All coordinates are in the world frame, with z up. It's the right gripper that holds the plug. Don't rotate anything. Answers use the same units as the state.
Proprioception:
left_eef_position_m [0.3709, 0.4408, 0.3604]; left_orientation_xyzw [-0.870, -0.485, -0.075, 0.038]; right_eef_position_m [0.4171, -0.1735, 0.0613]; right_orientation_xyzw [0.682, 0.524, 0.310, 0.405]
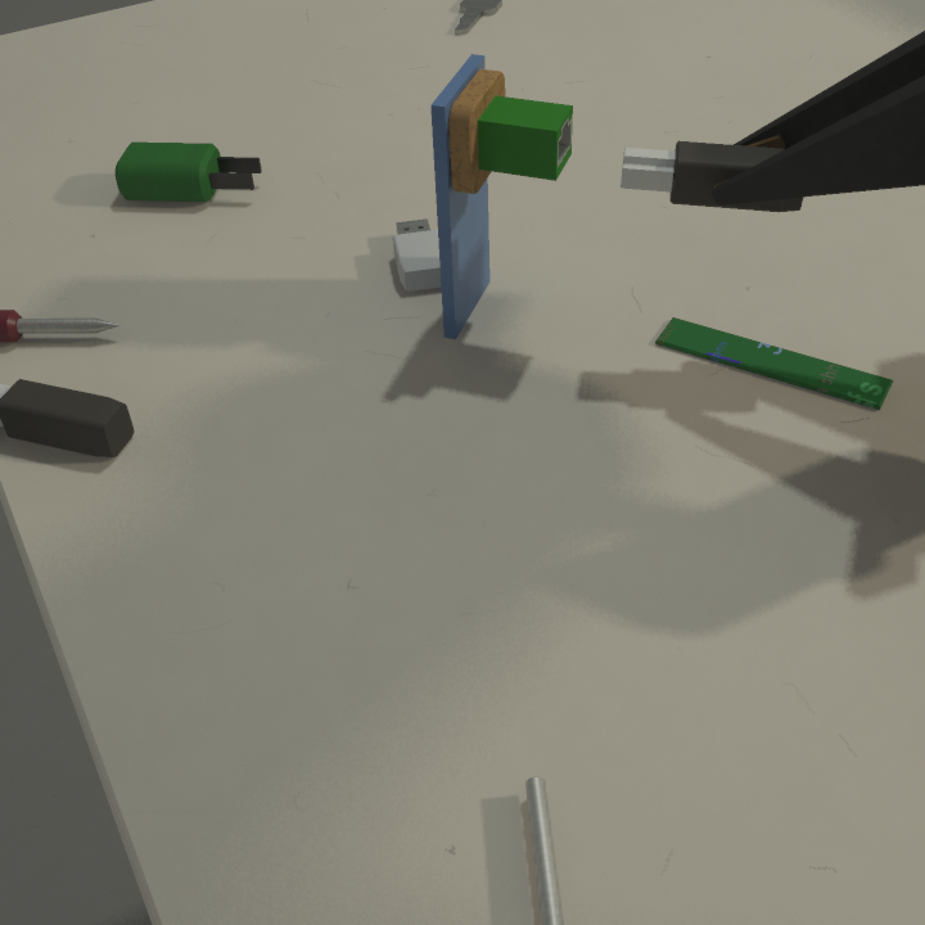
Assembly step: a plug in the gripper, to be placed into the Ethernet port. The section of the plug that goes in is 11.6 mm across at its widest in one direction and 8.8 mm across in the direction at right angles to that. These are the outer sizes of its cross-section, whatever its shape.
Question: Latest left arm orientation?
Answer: [-0.870, -0.485, -0.075, 0.038]
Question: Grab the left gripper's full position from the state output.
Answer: [0.3709, 0.4408, 0.3604]
